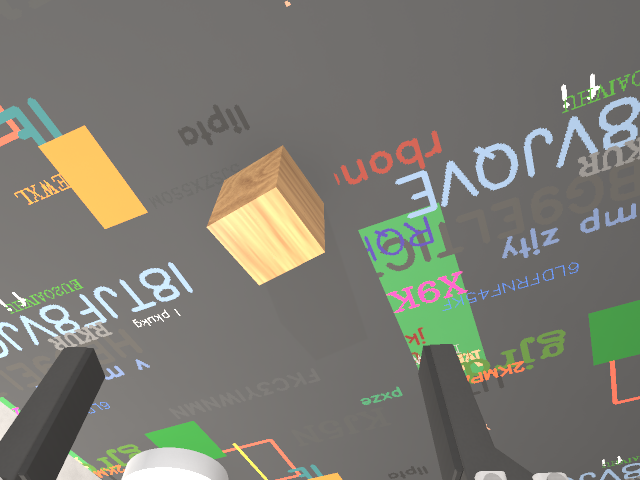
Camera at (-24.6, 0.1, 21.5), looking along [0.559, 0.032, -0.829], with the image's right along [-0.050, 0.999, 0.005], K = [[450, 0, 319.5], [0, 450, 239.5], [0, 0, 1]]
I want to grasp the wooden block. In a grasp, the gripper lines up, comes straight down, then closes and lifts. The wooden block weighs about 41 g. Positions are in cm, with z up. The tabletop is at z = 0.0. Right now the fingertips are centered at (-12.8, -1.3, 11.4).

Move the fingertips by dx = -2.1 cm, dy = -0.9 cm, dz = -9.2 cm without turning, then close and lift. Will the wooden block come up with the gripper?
No.

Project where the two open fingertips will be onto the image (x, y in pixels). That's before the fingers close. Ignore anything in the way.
(148, 179) and (372, 177)

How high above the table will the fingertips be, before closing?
2.2 cm

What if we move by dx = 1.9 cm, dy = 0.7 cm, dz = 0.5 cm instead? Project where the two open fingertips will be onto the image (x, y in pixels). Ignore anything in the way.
(127, 411) and (434, 409)

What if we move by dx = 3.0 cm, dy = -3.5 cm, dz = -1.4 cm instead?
(42, 382) and (312, 380)

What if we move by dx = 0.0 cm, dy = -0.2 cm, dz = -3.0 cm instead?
(125, 300) and (400, 298)

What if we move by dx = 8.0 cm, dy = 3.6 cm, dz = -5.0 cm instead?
(241, 392) and (442, 390)

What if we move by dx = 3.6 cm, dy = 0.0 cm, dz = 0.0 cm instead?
(121, 427) and (403, 424)

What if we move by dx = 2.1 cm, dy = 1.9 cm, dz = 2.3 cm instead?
(146, 467) and (481, 464)
